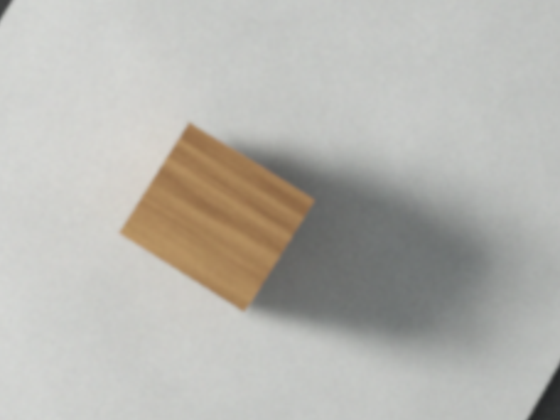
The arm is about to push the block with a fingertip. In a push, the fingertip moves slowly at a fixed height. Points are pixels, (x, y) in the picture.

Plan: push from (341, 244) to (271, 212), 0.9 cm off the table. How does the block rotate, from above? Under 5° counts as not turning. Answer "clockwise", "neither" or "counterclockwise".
counterclockwise
